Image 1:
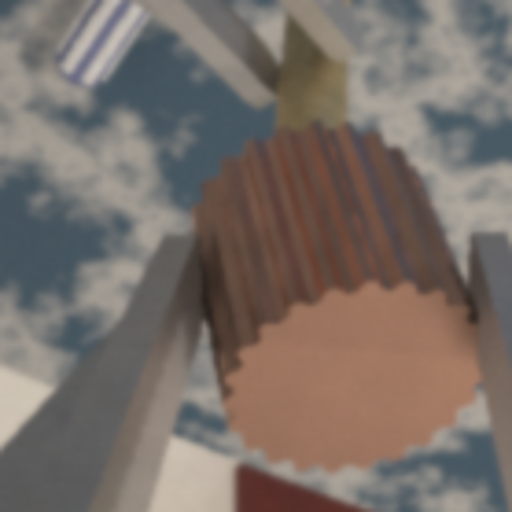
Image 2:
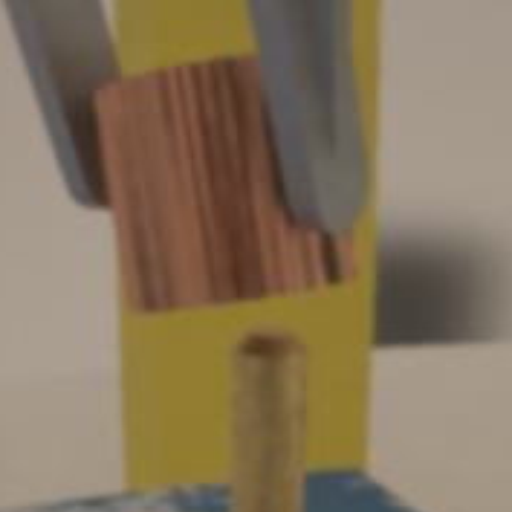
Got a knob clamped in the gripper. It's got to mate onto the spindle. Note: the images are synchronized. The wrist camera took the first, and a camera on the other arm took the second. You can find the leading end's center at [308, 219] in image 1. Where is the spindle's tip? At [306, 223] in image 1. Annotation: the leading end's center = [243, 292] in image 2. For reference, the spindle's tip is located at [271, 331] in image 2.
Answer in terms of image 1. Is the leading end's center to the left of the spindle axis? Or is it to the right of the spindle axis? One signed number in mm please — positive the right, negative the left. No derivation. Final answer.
0.1
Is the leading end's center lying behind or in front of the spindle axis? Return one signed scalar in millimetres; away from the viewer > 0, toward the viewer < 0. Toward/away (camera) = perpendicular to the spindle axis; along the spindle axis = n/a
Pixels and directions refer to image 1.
-4.8
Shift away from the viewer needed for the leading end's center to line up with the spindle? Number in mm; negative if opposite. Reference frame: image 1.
4.8
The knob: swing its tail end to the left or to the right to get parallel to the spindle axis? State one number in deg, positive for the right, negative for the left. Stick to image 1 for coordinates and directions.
-13
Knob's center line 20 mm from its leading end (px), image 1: [351, 360]
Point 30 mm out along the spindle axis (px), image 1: [297, 439]
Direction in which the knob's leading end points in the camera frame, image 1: [-0.24, -0.66, 0.72]
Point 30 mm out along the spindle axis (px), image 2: [279, 55]
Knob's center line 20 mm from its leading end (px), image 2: [214, 105]
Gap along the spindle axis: 5.1 mm
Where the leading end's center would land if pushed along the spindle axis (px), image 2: [242, 339]
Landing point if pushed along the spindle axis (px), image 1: [309, 188]
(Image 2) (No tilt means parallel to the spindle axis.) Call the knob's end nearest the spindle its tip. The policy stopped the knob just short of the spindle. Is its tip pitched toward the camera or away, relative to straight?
Its tip is pitched toward the camera.
